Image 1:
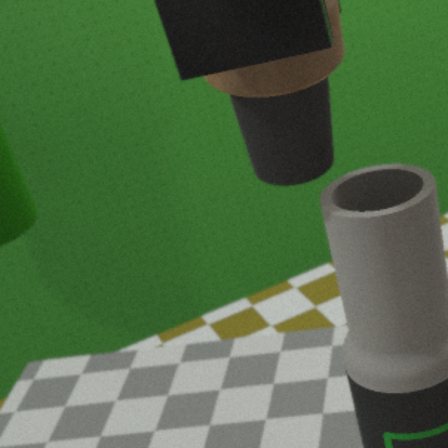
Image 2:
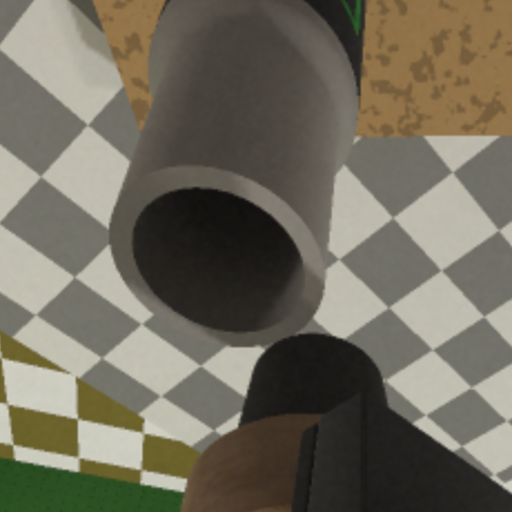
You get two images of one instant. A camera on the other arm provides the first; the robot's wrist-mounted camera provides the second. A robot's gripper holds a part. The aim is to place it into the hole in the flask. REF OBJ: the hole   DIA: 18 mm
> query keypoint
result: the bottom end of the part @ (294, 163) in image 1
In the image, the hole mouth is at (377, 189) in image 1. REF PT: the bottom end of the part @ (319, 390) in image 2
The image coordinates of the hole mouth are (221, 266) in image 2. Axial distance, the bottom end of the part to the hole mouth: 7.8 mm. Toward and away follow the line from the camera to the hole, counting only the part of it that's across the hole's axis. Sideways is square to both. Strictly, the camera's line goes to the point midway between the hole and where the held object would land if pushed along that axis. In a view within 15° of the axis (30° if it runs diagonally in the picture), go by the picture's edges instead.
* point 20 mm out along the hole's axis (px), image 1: (359, 88)
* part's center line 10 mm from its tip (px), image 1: (284, 115)
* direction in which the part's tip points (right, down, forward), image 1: [0.11, 0.72, 0.68]
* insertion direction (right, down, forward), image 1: [0.16, 0.80, 0.57]
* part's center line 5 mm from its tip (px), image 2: (318, 417)
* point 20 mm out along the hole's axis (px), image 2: (193, 394)
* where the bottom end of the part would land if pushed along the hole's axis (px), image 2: (323, 346)
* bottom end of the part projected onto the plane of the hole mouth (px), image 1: (302, 200)
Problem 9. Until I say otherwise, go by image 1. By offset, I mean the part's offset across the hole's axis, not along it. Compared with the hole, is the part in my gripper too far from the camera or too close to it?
It's too far from the camera.
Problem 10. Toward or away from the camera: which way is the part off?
Away from the camera
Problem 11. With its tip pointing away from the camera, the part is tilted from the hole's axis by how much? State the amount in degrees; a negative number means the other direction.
8
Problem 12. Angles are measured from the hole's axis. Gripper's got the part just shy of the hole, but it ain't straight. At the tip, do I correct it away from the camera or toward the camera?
Toward
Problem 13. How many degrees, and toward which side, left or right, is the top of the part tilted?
2 degrees, right
